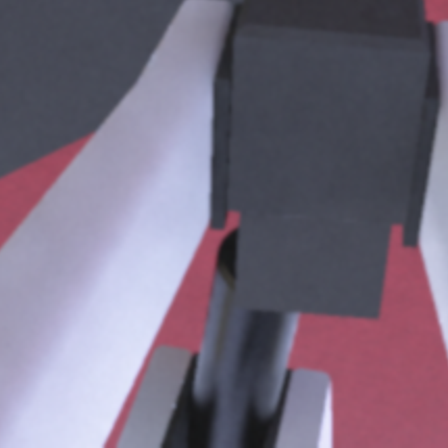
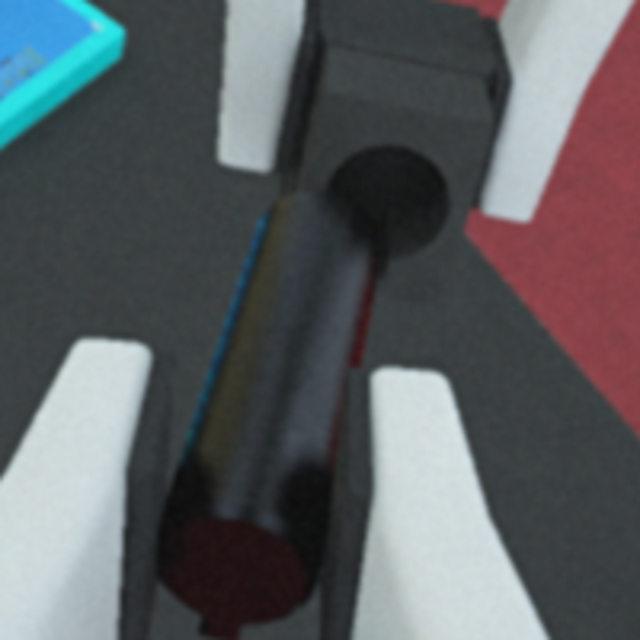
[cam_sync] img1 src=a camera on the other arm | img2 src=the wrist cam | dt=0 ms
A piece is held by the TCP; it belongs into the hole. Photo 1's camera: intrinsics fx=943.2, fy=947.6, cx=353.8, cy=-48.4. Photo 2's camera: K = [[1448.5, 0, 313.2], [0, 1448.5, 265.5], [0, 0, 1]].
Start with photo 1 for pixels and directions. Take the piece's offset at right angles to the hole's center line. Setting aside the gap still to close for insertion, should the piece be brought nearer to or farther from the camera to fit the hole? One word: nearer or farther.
nearer
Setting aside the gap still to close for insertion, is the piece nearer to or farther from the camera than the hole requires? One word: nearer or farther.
farther
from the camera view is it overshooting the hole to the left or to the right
to the left
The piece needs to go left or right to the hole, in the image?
Right
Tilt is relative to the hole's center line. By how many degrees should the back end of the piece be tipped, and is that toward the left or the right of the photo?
6°, toward the right.
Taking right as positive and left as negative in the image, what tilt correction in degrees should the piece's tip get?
-6°
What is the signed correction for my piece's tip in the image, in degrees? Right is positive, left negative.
-6°
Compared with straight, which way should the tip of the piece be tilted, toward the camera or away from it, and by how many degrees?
Away from the camera, 9°
